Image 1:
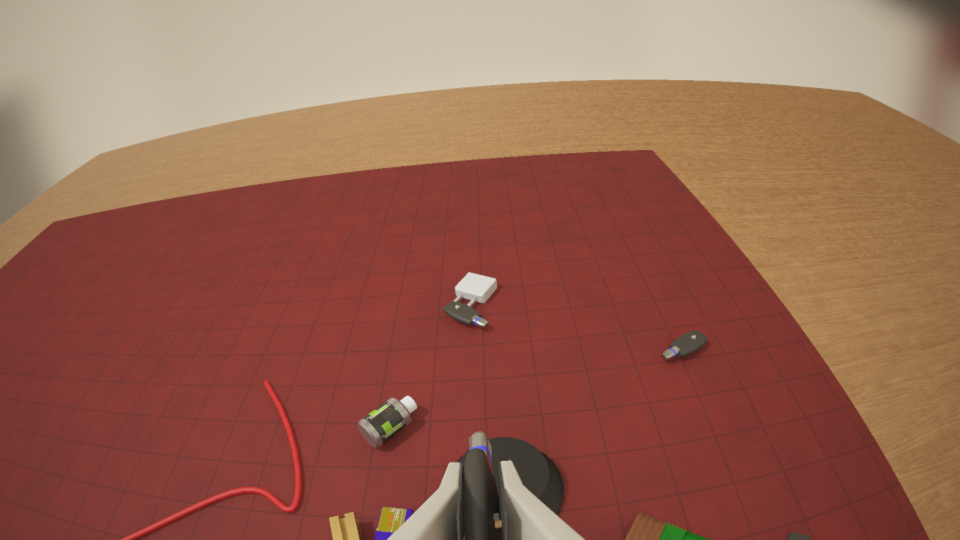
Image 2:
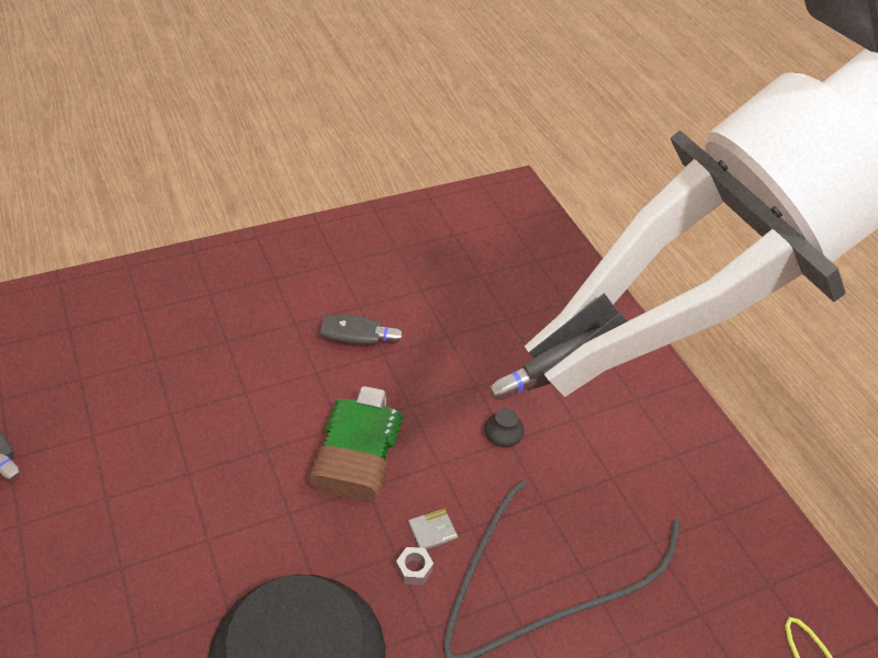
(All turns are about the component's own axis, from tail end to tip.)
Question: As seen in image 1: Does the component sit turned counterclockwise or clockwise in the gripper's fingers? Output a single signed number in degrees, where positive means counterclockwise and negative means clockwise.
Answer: 15
